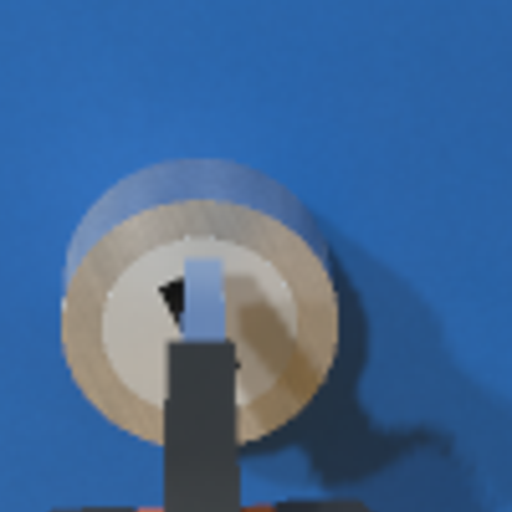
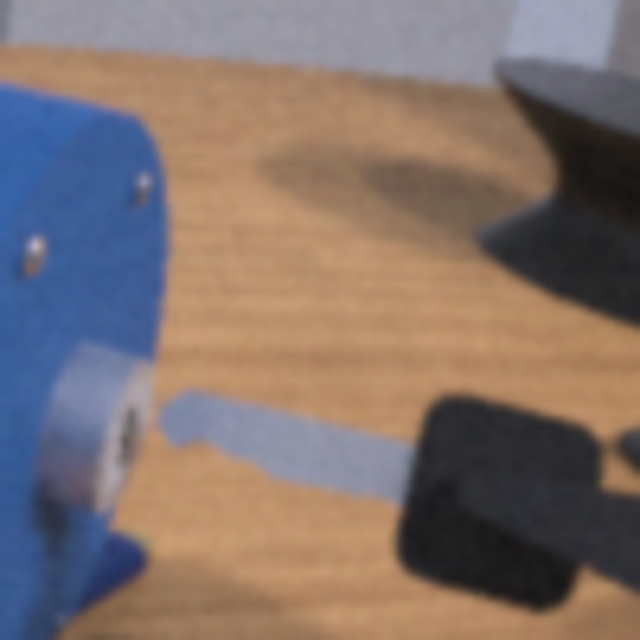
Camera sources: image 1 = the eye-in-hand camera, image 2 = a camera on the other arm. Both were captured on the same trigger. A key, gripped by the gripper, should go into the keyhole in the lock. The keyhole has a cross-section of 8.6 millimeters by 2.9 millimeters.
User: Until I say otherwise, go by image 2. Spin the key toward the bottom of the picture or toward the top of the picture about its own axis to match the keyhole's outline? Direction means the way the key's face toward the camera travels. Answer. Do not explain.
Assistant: Down
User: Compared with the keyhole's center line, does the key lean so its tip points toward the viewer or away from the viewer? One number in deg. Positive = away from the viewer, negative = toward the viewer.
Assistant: 1.1
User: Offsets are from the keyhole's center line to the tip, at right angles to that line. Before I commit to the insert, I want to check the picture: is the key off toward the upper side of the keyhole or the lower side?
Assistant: It's off toward the upper side in the picture.
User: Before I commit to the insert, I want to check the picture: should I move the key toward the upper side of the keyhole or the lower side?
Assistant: Move it toward the lower side in the picture.
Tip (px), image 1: (205, 299)
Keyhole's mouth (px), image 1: (200, 328)
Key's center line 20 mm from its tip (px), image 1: (206, 413)
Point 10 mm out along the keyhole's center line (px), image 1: (203, 390)
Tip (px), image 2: (160, 417)
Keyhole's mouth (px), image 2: (125, 438)
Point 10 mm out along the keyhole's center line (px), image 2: (198, 462)
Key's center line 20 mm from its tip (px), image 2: (312, 454)
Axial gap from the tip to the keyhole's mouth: 3.5 mm
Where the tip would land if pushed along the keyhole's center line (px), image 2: (135, 409)
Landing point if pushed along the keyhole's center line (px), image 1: (203, 279)
